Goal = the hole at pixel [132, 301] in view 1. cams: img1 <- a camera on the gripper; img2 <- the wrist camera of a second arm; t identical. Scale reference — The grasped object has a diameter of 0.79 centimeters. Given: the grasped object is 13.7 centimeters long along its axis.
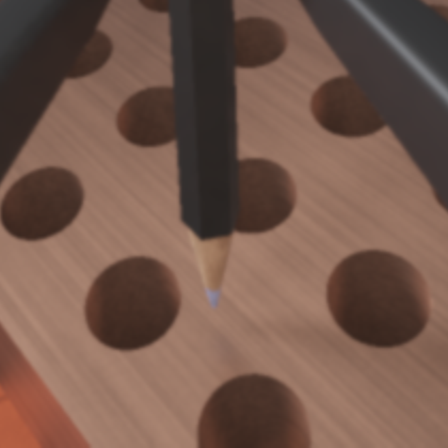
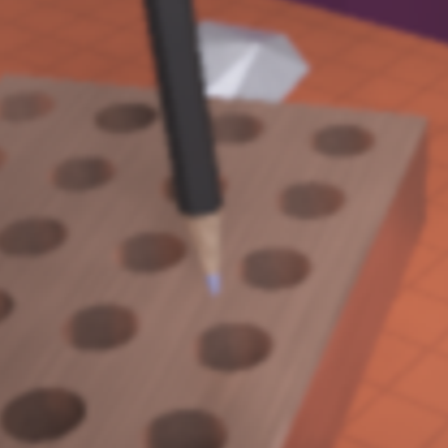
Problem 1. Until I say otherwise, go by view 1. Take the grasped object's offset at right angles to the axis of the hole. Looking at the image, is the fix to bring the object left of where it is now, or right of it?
The fix is to bring it left.
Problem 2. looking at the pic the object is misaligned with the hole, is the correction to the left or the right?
to the left
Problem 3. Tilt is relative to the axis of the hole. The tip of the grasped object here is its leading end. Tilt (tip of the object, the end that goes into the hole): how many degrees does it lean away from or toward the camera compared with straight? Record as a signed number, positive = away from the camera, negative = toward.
2°
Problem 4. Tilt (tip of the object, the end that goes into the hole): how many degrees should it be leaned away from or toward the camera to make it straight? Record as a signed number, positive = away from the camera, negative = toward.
-2°
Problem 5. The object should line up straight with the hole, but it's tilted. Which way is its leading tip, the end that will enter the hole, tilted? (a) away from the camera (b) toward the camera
a
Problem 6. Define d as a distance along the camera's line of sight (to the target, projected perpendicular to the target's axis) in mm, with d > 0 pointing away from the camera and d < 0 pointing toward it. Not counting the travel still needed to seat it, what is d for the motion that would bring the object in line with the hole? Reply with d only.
6
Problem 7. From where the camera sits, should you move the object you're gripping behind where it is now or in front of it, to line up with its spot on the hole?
Behind
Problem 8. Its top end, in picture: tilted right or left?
right
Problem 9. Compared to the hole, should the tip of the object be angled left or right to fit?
Right.
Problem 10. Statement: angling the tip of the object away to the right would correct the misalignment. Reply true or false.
true
